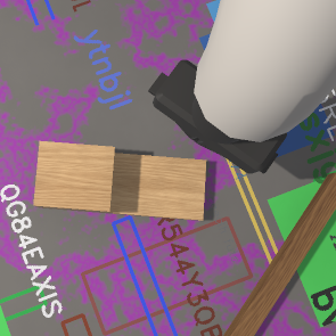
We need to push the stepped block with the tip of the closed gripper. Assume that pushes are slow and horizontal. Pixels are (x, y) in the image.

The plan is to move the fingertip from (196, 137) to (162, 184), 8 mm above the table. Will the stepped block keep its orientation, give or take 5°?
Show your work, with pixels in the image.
In the image, it goes mostly down.
The center of mass is at (100, 181).
The push's line passes right of the center of mass.
Pushing down, right of the center of mass, turns it clockwise.
Answer: No.
